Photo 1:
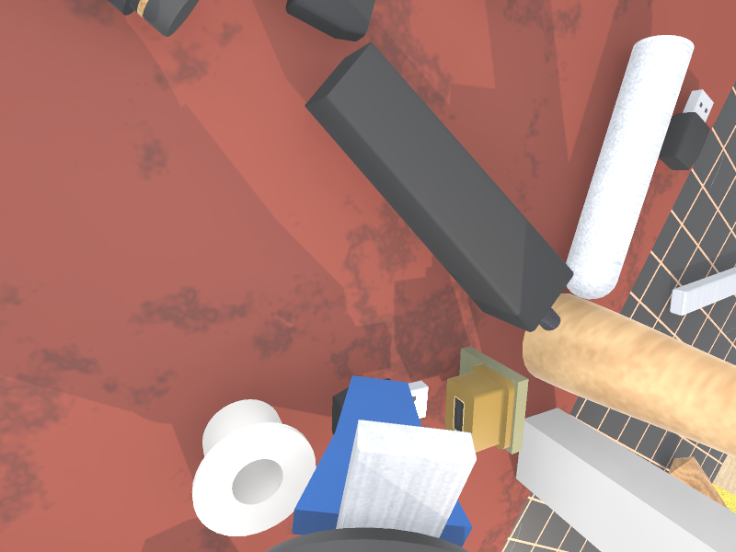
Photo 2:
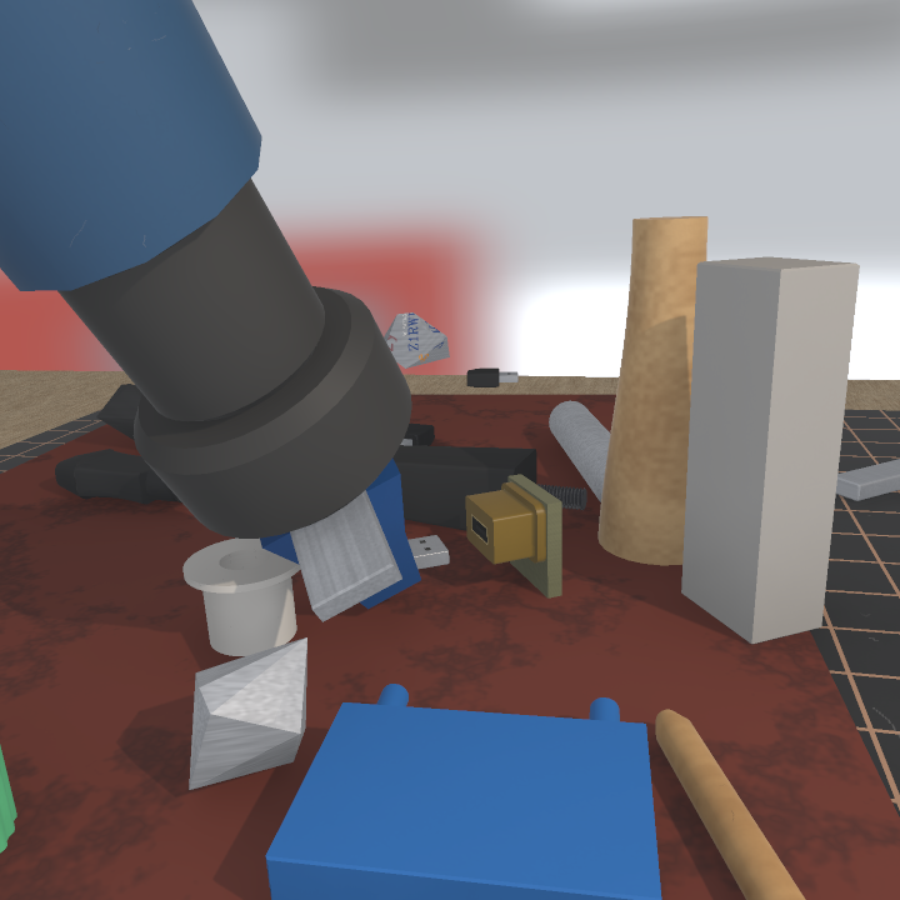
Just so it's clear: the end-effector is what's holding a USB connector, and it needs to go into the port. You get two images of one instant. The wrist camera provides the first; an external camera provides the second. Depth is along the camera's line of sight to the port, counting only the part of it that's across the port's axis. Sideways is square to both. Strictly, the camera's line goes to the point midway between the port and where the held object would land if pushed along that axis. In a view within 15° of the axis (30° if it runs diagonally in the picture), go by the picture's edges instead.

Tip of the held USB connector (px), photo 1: (423, 398)
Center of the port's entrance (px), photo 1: (458, 415)
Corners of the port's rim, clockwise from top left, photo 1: (455, 396), (463, 403), (462, 435), (453, 427)
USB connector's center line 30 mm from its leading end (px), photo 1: (344, 418)
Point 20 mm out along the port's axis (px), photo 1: (409, 431)
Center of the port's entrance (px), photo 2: (479, 529)
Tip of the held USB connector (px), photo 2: (443, 549)
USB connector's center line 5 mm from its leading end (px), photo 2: (427, 551)
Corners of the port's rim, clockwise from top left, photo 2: (471, 515), (487, 529), (487, 543), (472, 529)
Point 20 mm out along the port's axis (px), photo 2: (416, 540)
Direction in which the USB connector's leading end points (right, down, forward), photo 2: [0.95, -0.13, 0.29]
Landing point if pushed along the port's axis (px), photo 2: (473, 543)
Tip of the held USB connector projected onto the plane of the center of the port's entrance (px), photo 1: (447, 391)
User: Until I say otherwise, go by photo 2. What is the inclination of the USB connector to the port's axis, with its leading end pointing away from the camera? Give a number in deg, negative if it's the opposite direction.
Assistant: -2
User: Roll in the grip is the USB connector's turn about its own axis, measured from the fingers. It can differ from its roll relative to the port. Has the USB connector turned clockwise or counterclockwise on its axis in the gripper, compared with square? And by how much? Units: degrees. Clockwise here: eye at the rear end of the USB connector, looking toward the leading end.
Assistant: Counterclockwise, 18 degrees
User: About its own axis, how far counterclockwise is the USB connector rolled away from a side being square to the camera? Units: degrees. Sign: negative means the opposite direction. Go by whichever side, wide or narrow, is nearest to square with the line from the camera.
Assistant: -28
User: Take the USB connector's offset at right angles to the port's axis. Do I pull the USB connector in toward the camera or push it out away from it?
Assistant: Pull it in toward the camera, 8 mm.
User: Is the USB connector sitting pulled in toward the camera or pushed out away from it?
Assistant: Pushed out away from the camera, 8 mm.
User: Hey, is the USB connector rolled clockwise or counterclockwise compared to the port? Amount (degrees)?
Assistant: Clockwise, 3 degrees
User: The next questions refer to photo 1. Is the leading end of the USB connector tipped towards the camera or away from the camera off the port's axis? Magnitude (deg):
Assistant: Away, 1 degree
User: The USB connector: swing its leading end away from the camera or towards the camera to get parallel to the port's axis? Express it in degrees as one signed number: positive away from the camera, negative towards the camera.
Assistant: -1
